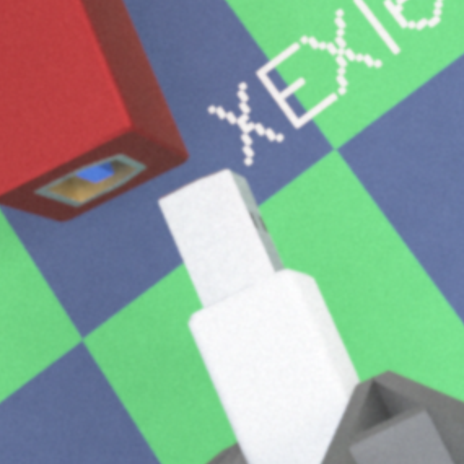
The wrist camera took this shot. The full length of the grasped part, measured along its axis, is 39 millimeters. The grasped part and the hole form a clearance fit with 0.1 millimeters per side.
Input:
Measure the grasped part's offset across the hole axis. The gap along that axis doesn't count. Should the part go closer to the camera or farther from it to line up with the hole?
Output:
Farther
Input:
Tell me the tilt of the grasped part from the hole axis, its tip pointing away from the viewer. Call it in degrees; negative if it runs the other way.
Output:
-1
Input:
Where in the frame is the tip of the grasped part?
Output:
(203, 187)
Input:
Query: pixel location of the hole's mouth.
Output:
(95, 179)
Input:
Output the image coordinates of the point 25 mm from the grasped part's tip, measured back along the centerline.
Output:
(304, 416)
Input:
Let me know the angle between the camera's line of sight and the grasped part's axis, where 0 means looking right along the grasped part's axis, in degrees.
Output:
75 degrees
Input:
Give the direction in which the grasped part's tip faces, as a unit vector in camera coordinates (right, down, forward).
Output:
[-0.42, -0.89, 0.19]
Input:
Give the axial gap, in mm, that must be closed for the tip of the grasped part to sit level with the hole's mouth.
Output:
6.1 mm
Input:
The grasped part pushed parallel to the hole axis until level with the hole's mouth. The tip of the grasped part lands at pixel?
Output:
(181, 135)
